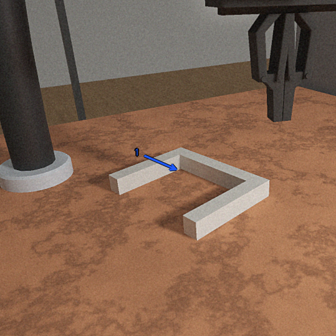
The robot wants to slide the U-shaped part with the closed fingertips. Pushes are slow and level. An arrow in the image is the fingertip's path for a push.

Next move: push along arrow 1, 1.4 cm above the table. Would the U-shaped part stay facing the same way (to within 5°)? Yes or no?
Yes
